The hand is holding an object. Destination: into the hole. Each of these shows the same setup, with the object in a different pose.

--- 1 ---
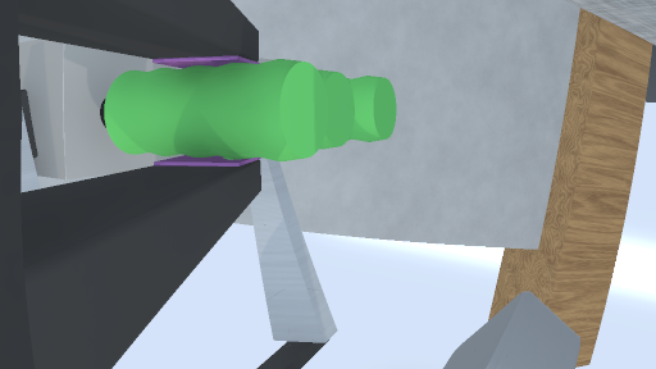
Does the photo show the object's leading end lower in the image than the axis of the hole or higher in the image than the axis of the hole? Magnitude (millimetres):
0 mm

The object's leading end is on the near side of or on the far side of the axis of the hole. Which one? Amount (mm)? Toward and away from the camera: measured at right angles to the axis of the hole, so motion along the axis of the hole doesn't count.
0 mm

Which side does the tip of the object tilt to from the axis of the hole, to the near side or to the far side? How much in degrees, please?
0.0°
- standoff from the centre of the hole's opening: 0 mm

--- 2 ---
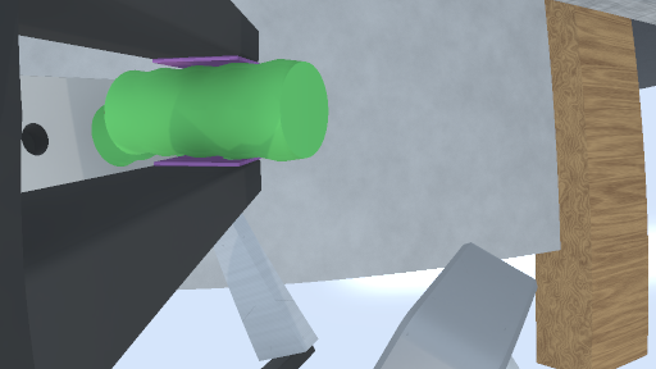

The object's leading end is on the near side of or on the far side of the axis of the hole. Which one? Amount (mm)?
7 mm to the far side
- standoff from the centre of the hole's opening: 27 mm
